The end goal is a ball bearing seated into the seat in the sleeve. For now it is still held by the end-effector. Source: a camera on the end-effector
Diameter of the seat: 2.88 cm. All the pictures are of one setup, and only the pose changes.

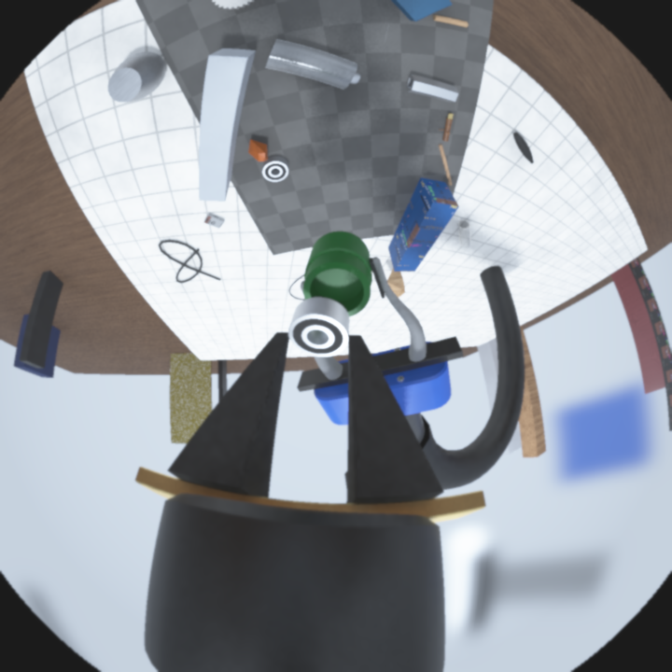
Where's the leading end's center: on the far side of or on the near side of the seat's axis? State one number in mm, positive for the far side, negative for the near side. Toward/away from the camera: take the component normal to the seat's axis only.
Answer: 5.2
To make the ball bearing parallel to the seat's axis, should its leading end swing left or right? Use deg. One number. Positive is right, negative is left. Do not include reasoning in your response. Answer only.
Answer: -2
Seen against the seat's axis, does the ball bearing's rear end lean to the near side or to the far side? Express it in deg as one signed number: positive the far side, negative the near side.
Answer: 2
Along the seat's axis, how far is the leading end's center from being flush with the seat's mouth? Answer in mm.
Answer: 17.3 mm

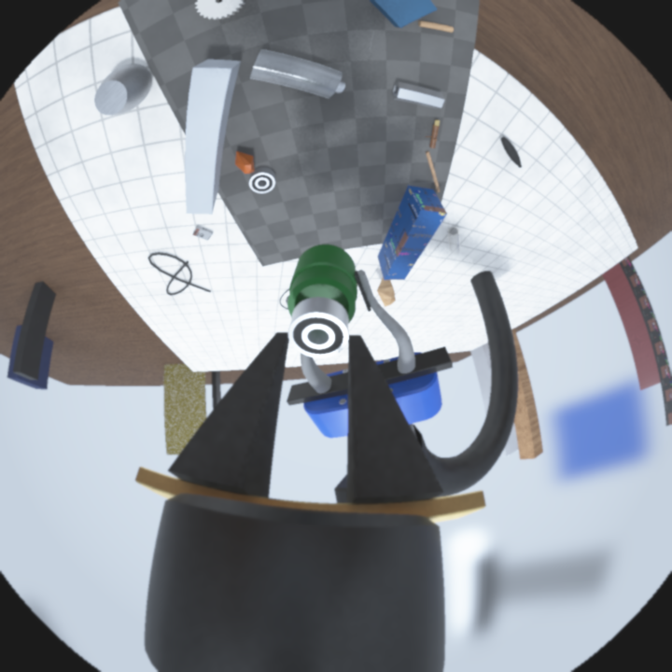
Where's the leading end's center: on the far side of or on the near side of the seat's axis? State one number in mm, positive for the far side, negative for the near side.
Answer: 0.0
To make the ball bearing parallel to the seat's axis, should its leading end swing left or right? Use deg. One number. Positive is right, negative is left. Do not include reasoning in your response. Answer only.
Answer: 0
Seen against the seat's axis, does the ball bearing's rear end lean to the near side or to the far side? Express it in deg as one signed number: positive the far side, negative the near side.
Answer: 0
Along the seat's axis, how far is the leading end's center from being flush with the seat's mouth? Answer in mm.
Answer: 10.7 mm

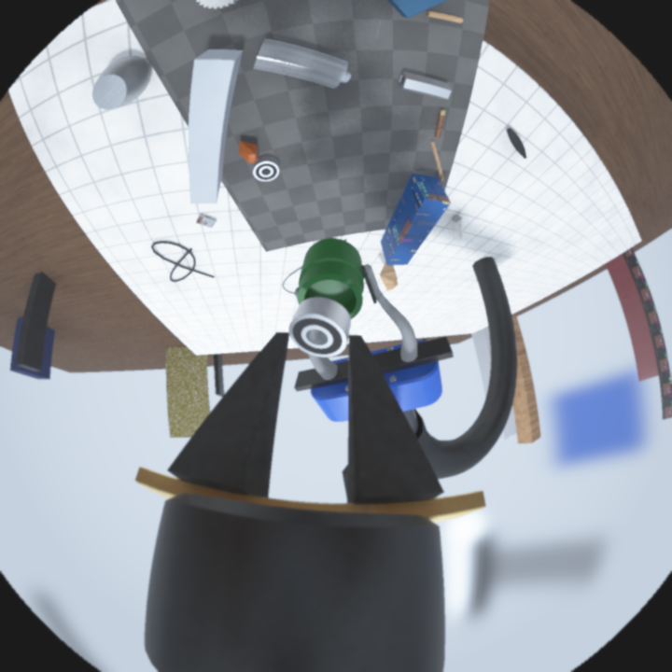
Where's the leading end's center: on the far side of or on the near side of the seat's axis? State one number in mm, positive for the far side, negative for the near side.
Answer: -2.9
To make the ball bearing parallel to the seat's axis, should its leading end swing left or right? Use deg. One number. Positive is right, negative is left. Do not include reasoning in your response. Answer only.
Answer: -10
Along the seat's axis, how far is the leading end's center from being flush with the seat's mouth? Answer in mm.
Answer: 18.0 mm

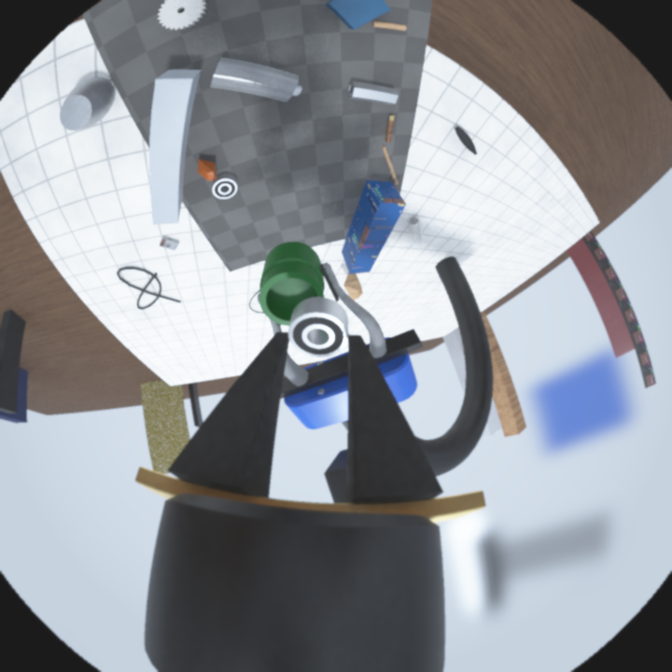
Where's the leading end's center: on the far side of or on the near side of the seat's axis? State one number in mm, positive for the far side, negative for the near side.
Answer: -0.8
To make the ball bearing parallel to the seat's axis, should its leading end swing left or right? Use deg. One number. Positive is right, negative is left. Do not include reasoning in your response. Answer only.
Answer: -9
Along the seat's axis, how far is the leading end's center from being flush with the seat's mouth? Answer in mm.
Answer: 19.4 mm

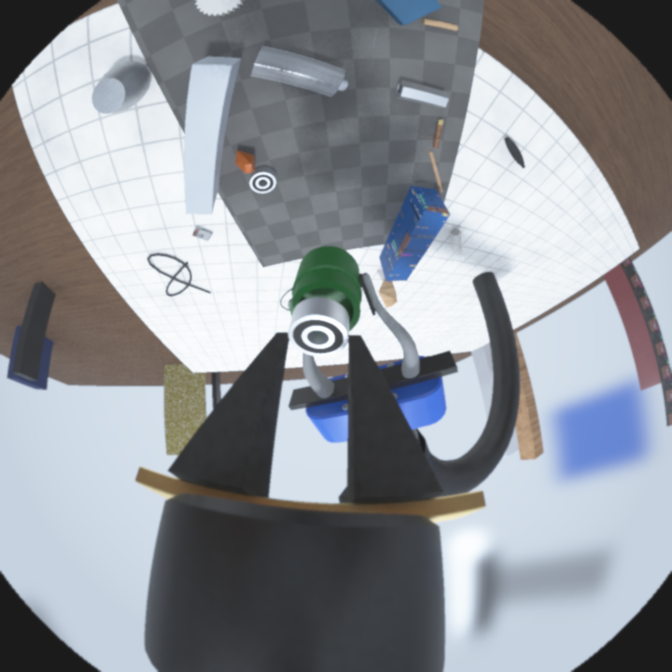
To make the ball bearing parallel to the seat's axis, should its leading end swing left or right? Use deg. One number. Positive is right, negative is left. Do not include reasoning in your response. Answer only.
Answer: -1
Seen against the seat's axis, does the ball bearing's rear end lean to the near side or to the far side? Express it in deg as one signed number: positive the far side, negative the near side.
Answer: 5
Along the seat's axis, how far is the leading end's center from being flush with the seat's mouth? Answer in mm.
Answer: 6.1 mm

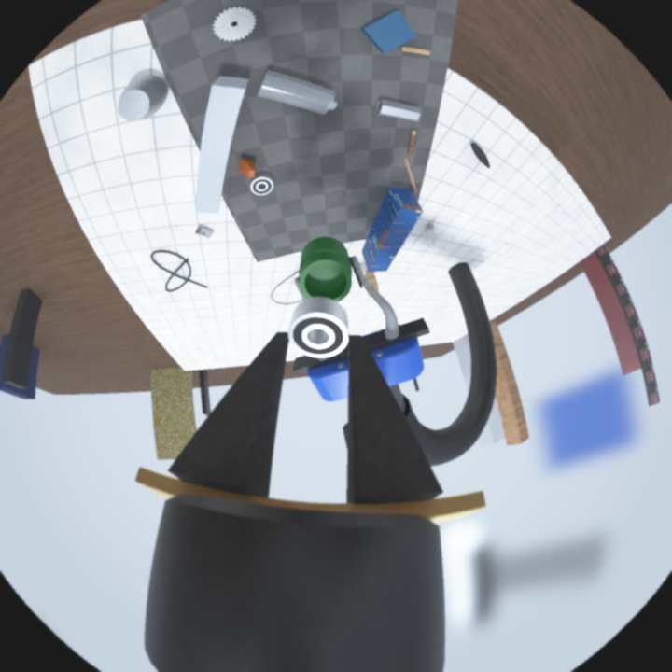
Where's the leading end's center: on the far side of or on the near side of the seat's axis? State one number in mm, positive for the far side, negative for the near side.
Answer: -10.5
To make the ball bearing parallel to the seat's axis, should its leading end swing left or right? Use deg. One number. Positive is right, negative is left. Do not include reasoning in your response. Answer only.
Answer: -4
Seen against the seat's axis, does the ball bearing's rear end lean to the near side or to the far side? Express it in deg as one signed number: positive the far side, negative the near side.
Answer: 0
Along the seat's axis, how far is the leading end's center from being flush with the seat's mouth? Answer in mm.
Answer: 52.6 mm

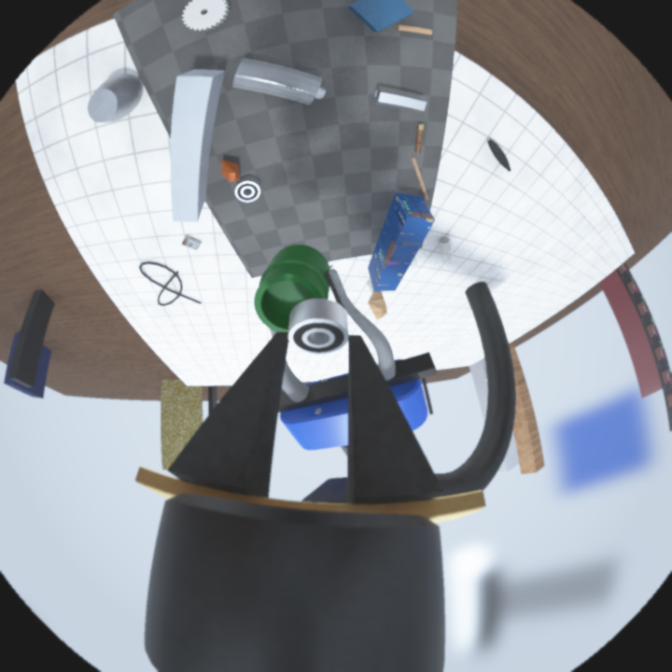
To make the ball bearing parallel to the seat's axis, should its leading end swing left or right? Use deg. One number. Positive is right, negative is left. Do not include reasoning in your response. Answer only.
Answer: 7
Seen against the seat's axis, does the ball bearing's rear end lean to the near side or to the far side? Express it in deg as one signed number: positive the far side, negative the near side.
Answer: 14
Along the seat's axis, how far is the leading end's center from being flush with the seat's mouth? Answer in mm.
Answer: 4.7 mm

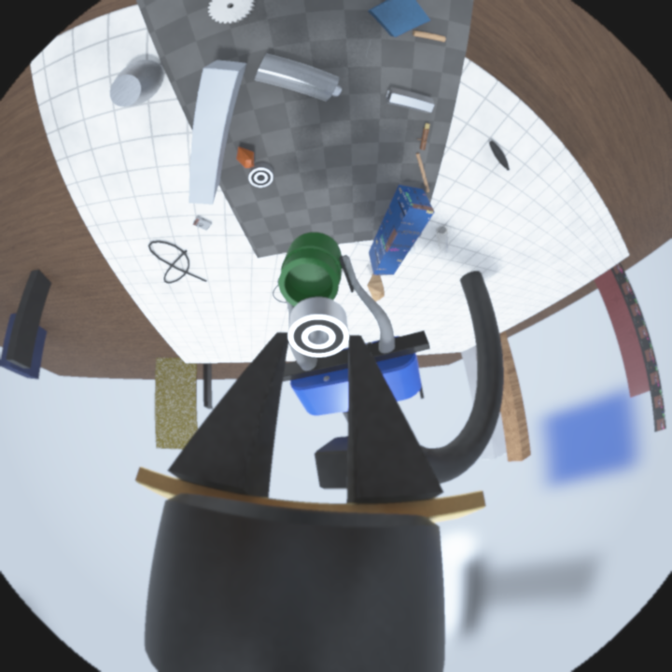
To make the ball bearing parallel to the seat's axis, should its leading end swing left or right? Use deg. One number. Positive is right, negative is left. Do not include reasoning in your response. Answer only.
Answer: 4
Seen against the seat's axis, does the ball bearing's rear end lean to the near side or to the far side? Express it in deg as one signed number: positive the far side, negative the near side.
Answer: 4
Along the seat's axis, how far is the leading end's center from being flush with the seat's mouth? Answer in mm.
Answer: 31.0 mm
